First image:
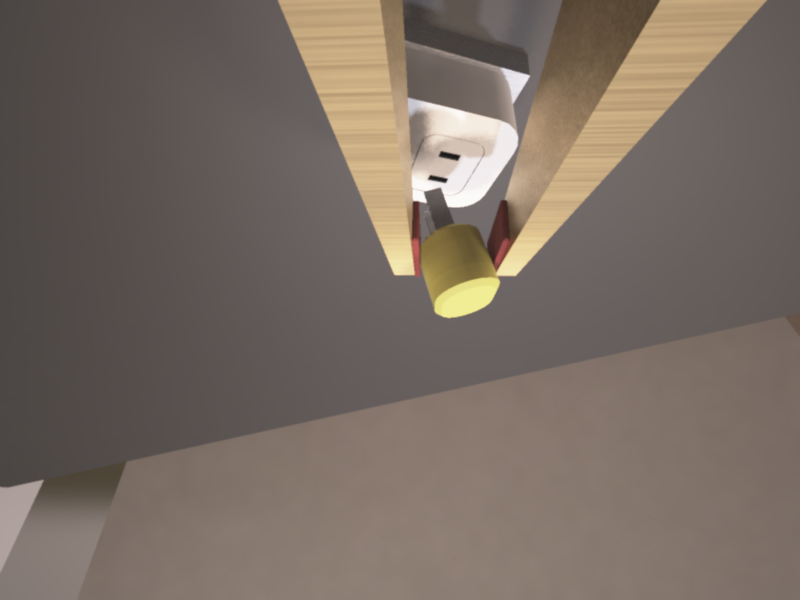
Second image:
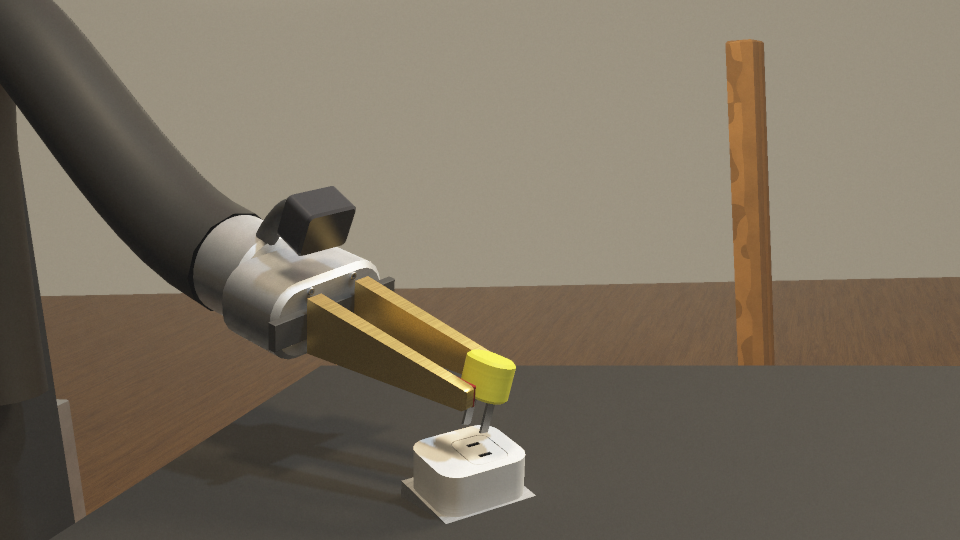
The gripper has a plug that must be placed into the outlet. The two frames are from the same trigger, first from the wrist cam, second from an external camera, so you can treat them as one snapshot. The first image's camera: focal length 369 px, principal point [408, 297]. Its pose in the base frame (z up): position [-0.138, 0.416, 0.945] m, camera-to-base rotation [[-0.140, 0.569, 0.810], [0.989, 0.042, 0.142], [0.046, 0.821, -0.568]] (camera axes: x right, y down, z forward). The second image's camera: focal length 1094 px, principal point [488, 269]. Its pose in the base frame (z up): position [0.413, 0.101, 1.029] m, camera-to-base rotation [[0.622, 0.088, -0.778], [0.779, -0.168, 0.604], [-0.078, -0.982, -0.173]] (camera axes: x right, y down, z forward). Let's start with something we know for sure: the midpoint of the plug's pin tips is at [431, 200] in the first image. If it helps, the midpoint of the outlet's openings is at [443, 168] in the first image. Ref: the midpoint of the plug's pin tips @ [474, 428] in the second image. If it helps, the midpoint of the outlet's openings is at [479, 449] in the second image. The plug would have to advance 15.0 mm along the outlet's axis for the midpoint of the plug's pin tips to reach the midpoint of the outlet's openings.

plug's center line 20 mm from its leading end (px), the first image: [448, 247]
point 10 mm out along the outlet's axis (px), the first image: [444, 189]
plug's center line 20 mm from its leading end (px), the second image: [483, 394]
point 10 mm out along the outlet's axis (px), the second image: [479, 433]
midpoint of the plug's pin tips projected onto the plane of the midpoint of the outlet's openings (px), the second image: [473, 452]
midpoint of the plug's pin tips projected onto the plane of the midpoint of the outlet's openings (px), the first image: [430, 168]
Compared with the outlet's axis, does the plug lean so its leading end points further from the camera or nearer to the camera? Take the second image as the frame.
nearer
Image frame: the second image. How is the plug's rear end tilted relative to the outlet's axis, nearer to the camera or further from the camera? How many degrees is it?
10° further
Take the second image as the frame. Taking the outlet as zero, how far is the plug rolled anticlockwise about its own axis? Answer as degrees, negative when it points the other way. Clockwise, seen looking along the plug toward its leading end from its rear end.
18
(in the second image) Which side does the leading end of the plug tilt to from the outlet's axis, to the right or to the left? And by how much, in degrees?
12° left
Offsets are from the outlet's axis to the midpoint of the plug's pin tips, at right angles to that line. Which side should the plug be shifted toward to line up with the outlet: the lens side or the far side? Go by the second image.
the far side
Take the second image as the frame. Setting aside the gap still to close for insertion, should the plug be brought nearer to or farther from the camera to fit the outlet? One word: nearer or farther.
farther
